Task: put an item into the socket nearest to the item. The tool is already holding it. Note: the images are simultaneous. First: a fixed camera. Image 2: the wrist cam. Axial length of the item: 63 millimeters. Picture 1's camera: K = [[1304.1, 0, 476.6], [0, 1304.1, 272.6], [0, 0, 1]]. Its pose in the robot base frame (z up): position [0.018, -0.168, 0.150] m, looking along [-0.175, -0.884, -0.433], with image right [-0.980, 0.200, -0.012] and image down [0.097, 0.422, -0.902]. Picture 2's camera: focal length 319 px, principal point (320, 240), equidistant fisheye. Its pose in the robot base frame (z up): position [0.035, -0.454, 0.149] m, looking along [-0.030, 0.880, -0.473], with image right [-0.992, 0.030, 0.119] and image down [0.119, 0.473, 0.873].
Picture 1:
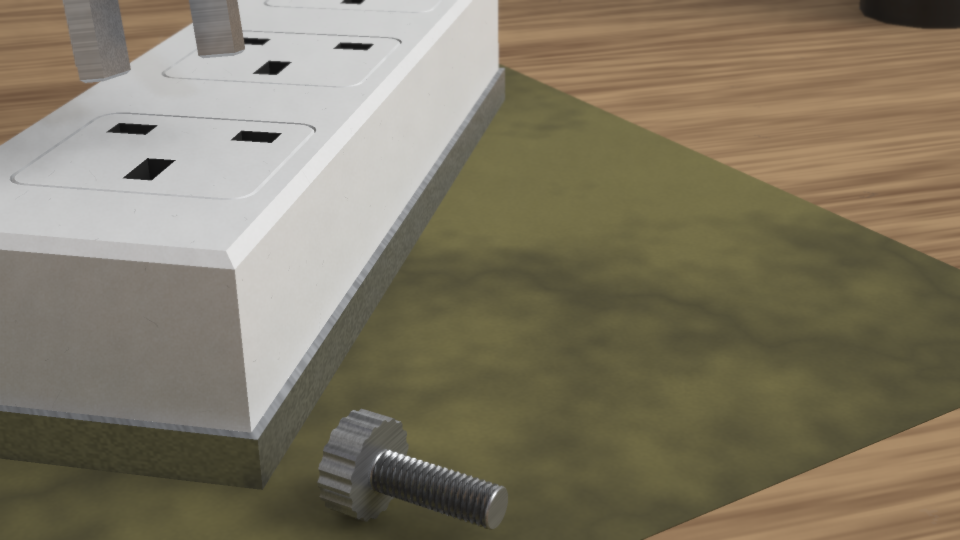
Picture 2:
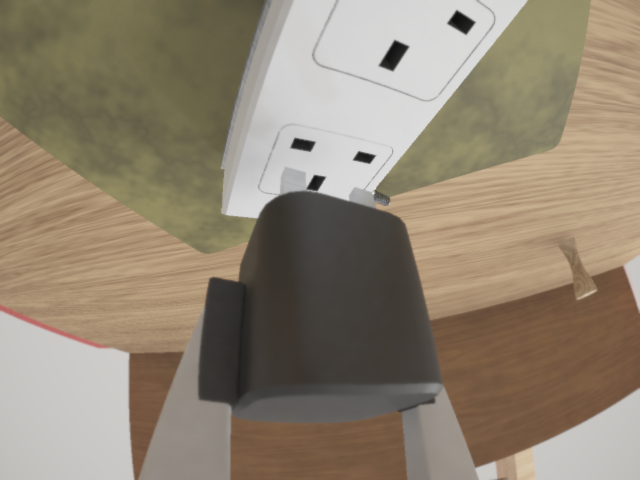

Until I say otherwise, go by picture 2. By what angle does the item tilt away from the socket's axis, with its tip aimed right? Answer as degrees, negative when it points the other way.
+3
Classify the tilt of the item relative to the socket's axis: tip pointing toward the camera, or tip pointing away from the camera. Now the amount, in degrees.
away, 10°
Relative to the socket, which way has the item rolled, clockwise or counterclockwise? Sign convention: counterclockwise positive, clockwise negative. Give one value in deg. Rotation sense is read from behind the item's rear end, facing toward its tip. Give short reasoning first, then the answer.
Across its tip, its midline runs from (273, 193) to (355, 214)
Matched to the socket, that would run from (272, 194) to (355, 213)
So it's rolled about 2° clockwise
=> -2
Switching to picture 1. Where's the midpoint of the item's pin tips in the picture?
(131, 70)
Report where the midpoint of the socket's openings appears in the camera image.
(169, 152)
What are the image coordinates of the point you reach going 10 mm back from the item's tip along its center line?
(119, 4)
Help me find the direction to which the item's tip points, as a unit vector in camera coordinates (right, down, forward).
[0.11, 0.95, 0.28]
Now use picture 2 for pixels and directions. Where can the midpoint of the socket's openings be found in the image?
(323, 169)
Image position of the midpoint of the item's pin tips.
(315, 204)
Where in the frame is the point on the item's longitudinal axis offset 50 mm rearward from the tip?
(324, 360)
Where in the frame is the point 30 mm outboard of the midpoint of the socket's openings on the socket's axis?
(336, 247)
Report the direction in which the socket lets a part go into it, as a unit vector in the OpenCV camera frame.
[-0.12, -0.87, 0.47]
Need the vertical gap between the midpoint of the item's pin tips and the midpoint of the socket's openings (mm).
13.8 mm
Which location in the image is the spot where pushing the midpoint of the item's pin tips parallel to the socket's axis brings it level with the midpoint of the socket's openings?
(311, 171)
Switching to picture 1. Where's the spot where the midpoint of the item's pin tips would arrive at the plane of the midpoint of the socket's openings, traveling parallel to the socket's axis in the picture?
(142, 154)
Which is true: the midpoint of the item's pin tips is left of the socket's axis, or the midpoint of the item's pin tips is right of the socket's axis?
left
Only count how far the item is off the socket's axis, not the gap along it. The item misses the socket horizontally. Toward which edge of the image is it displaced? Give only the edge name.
left
